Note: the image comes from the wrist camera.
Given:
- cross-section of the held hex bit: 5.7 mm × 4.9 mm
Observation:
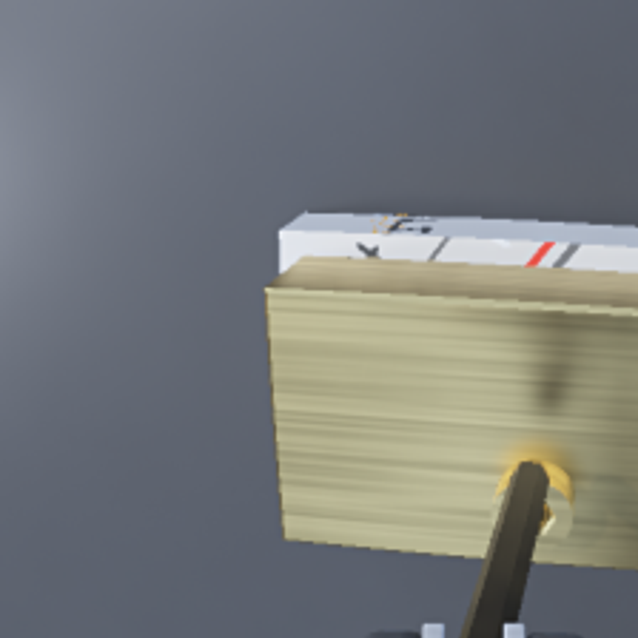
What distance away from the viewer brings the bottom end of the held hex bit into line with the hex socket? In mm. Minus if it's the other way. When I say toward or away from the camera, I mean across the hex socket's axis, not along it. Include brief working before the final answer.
Leading end at (530,476), hex socket at (531,516)
Gap along the axis ≈ 7.2 mm
Pushed straight in, it lands at (535,454)
Its miss has a component of 61.7 px toward the viewer
Scale that way ≈ 5.83 px/mm
Offset = 61.7 / 5.83 = 10.6 mm
=> 10.6

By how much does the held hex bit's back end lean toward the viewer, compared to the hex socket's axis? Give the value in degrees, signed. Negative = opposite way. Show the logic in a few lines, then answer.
If it were straight, the held hex bit would be seen about 28° from end-on
It's seen about 26° from end-on
Its back end leans 28 - 26 = 2° toward the viewer, so its leading end points away from the viewer
=> 2

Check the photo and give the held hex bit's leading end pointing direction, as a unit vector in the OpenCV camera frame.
[0.12, -0.34, 0.93]

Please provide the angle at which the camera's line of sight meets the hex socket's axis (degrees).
30°

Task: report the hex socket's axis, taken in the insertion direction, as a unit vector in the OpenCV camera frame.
[0.09, -0.37, 0.93]
